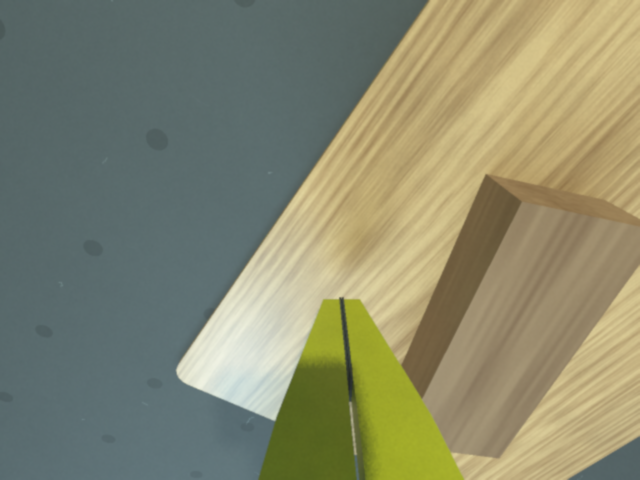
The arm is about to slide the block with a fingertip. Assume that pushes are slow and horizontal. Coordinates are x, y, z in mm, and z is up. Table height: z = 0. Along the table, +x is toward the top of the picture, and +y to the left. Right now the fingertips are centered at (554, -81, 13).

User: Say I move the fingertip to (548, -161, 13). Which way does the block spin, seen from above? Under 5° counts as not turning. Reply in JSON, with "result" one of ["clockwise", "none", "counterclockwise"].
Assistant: {"result": "clockwise"}

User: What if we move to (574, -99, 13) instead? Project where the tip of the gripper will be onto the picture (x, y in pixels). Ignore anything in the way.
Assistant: (395, 262)

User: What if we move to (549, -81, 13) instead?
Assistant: (340, 318)
